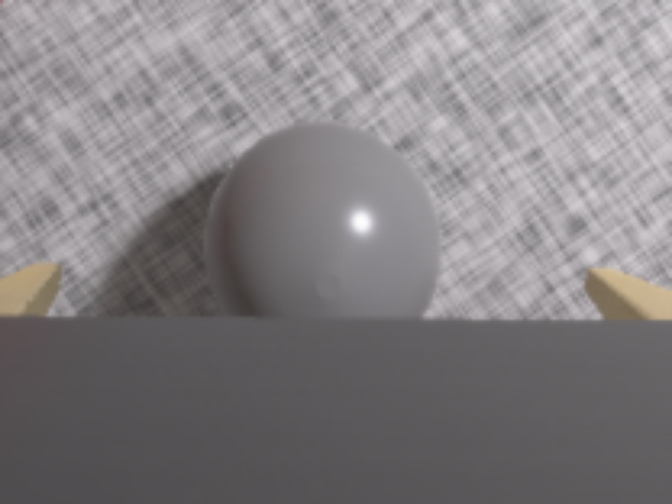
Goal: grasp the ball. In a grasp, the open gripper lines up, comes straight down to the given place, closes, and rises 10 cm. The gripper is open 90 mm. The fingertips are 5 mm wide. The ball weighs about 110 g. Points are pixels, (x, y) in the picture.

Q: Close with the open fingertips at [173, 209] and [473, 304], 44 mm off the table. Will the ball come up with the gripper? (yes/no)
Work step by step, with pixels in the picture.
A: Way in: clear.
The fingers overlap it by 26 mm from their tips.
Width at the pads: 66 mm
Once gripped, the pads press on it about 10° from head-on.
Weight: about 110 g
Center of mass: [322, 242], 1 mm horizontally from the middle of where it's gripped
The pads can hold that.
Answer: yes
